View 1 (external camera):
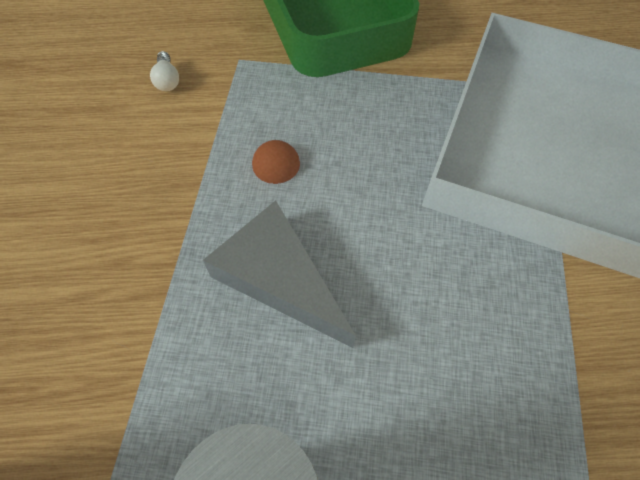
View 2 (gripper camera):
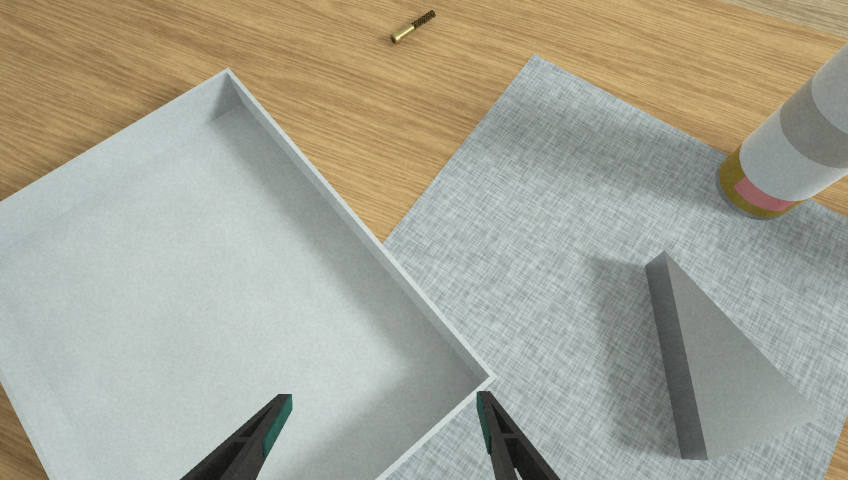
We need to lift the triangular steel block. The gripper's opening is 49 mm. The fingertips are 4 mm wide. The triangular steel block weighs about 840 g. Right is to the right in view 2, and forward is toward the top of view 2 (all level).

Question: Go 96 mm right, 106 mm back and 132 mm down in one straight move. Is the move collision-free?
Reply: Yes.
